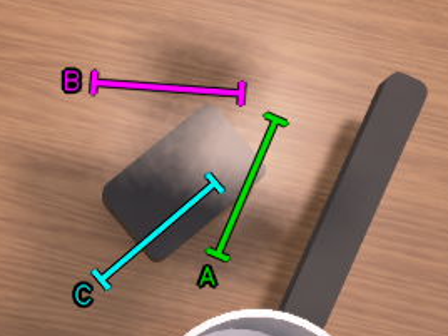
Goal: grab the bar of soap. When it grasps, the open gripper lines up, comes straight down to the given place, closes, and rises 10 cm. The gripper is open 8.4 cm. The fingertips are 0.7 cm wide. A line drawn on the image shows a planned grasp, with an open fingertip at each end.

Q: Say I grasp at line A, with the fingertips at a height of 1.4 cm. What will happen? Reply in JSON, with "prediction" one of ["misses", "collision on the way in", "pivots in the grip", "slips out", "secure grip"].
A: {"prediction": "slips out"}
